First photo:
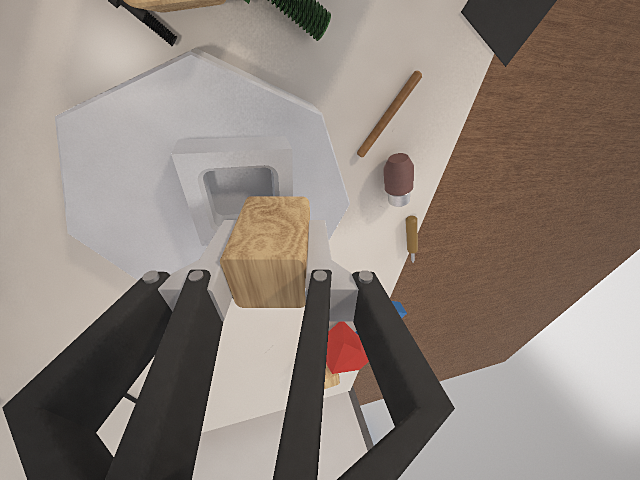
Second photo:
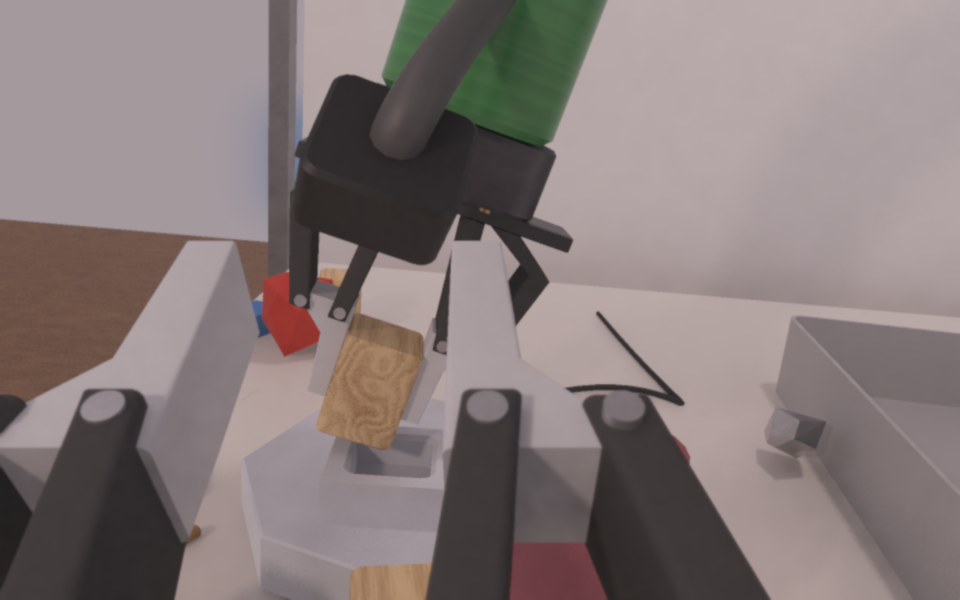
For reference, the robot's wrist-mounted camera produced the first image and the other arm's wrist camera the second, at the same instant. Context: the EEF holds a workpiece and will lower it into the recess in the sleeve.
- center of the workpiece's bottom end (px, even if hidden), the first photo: (280, 221)
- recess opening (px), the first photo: (243, 201)
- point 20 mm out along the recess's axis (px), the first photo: (245, 225)
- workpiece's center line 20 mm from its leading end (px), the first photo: (274, 248)
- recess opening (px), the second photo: (392, 453)
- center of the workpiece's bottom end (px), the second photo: (355, 424)
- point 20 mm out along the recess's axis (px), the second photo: (395, 408)
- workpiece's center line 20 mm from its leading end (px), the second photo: (370, 382)
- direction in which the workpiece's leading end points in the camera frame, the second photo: [-0.35, 0.90, 0.25]
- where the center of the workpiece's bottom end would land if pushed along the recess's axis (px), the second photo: (354, 439)
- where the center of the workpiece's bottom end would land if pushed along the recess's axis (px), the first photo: (278, 214)
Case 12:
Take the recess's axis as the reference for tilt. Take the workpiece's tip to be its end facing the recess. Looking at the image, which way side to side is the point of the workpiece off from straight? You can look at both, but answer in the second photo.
Left
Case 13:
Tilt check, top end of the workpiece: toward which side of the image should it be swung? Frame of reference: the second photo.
Left
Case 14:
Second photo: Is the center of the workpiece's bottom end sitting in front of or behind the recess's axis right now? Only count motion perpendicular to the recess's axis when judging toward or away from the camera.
behind
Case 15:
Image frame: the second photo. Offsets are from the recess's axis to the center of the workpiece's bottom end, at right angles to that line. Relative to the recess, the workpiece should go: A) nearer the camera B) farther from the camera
A
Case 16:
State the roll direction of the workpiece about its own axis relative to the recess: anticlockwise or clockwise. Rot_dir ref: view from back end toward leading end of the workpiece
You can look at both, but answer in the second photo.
anticlockwise
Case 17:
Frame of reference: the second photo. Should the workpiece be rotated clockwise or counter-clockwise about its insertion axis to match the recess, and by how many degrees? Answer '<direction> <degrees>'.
clockwise 3
